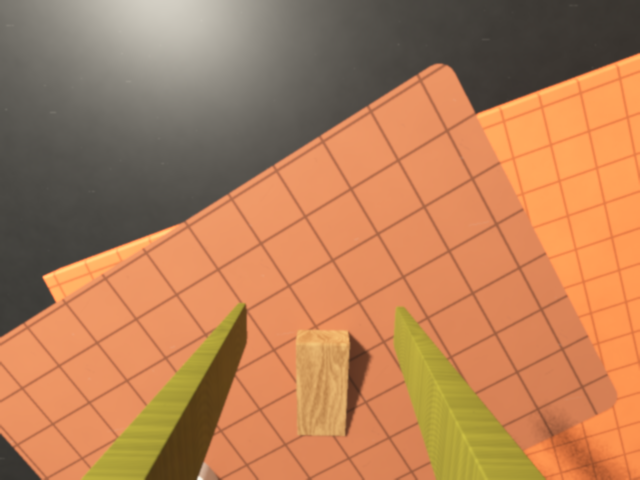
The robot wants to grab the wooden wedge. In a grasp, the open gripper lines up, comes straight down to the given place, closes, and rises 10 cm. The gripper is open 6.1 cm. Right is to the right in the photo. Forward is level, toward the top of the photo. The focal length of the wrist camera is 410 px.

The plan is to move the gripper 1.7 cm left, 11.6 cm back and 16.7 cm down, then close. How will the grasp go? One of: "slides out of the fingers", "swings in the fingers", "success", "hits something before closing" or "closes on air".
hits something before closing

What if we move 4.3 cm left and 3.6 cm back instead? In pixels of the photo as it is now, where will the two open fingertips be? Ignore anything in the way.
(151, 397) and (291, 401)

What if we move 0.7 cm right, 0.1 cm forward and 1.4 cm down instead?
(269, 307) and (406, 310)
